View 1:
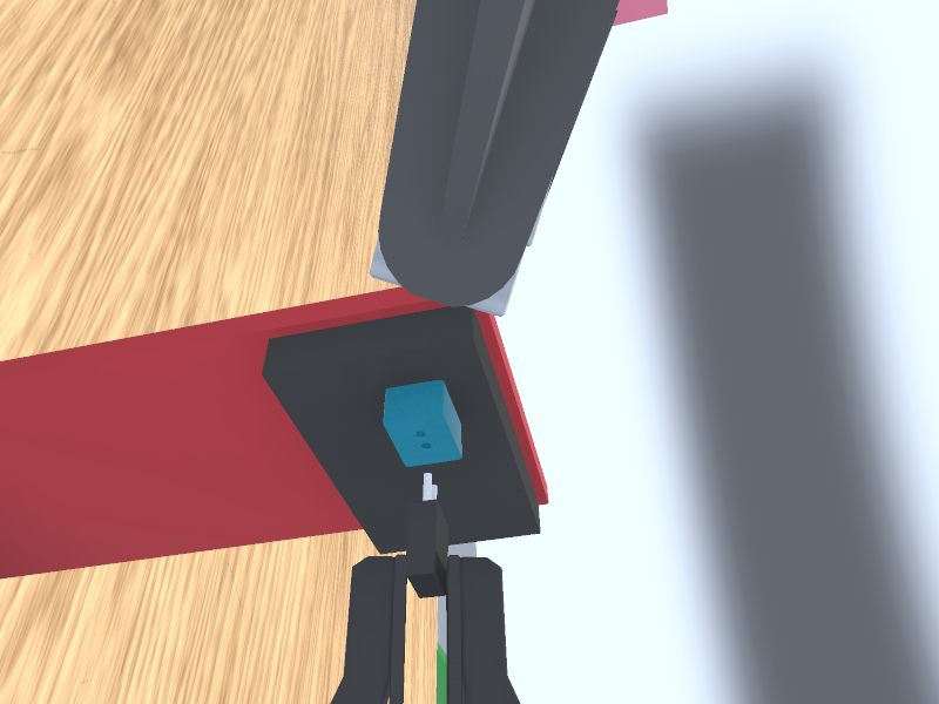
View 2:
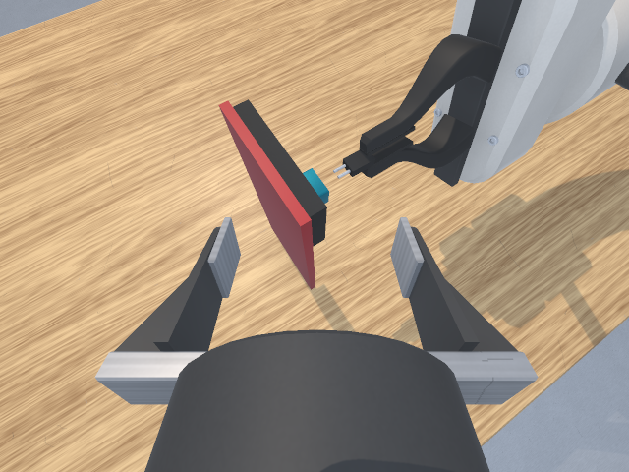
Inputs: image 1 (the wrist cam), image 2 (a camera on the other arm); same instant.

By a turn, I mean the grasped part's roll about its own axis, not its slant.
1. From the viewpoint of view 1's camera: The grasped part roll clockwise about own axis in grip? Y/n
no
